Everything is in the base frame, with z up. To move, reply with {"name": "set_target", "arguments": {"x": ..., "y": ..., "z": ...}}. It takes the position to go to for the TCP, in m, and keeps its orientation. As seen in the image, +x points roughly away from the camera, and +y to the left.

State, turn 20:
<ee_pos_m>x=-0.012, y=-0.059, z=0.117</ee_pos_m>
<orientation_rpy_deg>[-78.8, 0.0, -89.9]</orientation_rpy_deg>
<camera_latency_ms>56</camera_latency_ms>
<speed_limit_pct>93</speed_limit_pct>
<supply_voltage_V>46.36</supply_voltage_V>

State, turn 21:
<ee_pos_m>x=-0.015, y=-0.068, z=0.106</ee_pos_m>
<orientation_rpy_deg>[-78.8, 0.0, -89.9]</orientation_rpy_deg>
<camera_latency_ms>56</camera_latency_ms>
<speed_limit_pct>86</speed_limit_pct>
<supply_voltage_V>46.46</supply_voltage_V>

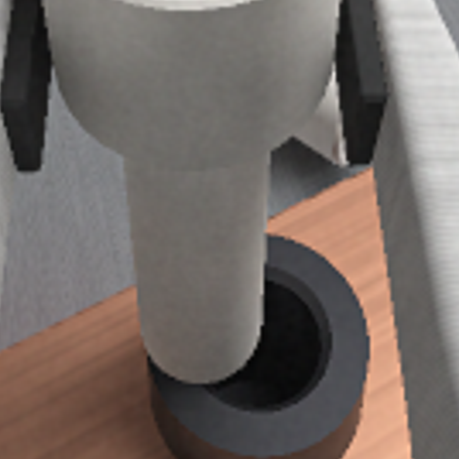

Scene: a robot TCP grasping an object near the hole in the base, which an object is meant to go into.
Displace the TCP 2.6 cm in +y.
{"name": "set_target", "arguments": {"x": -0.015, "y": -0.042, "z": 0.106}}
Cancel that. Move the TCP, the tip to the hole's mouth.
{"name": "set_target", "arguments": {"x": -0.016, "y": -0.075, "z": 0.104}}
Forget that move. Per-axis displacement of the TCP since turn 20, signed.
x=-0.003, y=-0.009, z=-0.011
